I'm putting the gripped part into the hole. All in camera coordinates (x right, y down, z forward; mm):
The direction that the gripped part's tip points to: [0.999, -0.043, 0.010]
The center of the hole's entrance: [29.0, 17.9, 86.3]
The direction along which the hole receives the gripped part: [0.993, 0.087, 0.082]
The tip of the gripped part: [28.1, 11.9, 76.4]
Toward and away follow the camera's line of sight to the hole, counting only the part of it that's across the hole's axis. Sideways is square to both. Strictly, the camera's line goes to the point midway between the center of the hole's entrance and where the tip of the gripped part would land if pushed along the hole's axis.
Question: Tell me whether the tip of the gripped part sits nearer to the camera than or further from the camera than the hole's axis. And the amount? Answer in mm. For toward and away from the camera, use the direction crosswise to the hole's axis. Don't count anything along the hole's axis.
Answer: 11 mm nearer

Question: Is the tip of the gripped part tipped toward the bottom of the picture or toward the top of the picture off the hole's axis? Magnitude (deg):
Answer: 7 degrees up

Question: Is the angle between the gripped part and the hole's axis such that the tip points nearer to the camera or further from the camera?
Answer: Nearer

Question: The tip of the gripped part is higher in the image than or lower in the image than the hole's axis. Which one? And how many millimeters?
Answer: 4 mm higher
